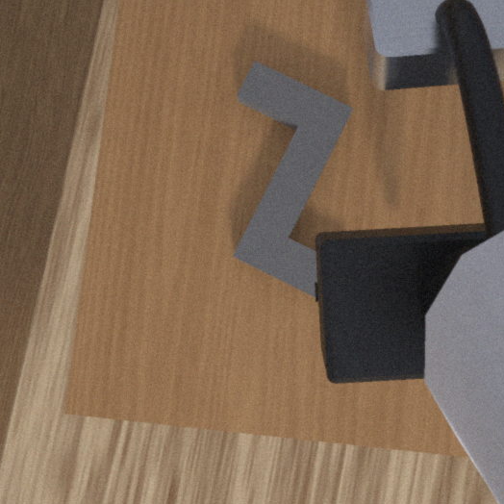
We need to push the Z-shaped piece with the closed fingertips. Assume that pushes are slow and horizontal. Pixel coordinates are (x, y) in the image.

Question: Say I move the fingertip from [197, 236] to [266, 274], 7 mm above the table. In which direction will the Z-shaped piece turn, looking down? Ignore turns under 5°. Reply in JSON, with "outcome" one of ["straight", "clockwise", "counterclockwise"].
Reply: {"outcome": "counterclockwise"}

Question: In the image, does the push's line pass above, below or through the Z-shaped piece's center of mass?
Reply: Below it

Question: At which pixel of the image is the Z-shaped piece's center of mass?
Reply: [293, 183]

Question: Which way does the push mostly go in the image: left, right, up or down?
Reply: right
